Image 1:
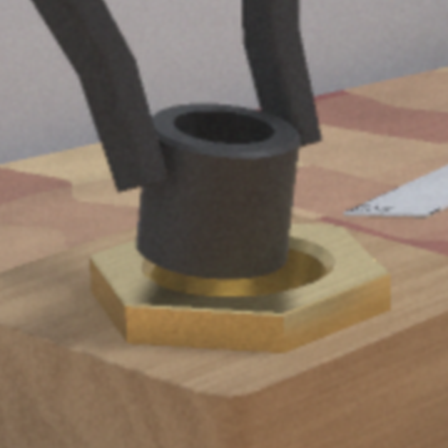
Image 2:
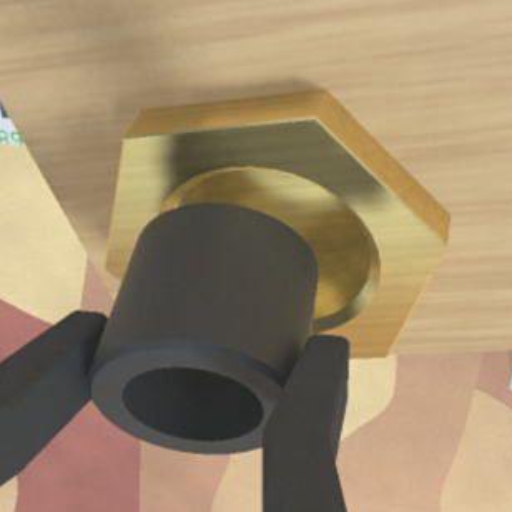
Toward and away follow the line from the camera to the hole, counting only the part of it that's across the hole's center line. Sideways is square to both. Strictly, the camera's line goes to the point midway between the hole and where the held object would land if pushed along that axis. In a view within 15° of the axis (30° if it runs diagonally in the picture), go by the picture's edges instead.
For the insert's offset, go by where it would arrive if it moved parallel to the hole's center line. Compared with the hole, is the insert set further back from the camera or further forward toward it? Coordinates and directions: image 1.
Further forward
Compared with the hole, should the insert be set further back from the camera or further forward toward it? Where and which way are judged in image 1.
Further back
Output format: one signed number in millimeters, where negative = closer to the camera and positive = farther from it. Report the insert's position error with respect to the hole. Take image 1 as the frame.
-2.5
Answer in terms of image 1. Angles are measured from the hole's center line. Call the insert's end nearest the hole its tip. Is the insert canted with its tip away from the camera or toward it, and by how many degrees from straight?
Tip away from the camera, 2°
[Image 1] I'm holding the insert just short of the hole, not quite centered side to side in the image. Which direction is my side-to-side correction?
Rightward.
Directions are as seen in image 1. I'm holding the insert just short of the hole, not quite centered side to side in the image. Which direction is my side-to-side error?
Leftward.
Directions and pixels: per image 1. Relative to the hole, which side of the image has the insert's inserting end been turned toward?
Left
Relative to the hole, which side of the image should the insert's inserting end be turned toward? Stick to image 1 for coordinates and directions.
Right
